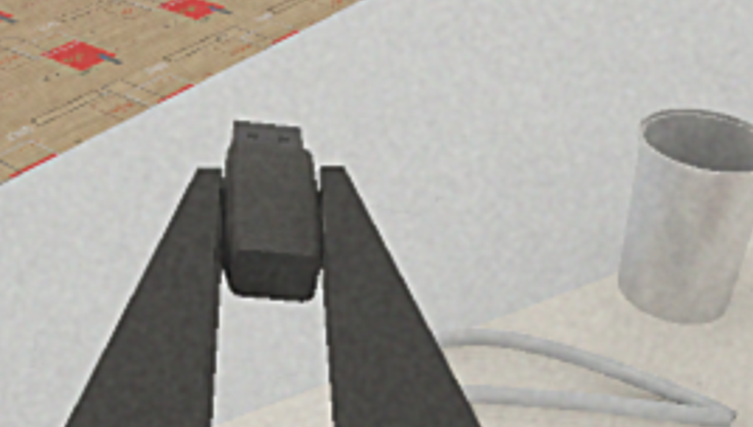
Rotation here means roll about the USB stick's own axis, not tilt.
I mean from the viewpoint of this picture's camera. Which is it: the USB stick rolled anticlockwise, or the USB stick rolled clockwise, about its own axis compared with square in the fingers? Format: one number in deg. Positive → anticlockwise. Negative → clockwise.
-8
